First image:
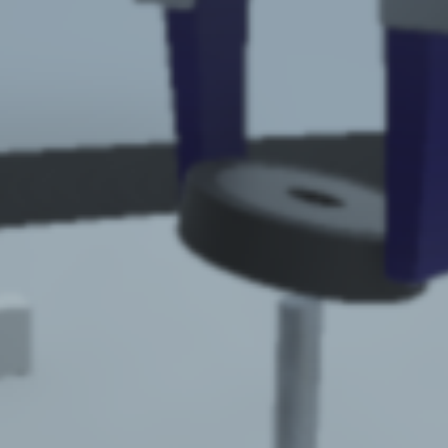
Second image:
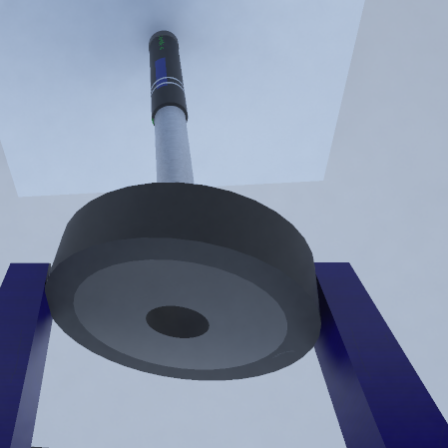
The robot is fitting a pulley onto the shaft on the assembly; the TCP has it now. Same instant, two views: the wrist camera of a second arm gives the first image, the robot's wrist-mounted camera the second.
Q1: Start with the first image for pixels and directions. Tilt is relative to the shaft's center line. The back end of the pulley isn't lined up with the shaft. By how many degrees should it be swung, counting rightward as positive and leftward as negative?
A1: -10°

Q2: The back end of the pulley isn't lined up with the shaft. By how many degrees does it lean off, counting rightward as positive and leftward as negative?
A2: +10°

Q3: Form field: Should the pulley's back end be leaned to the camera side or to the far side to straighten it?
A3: The back end should be leaned 3° to the far side.
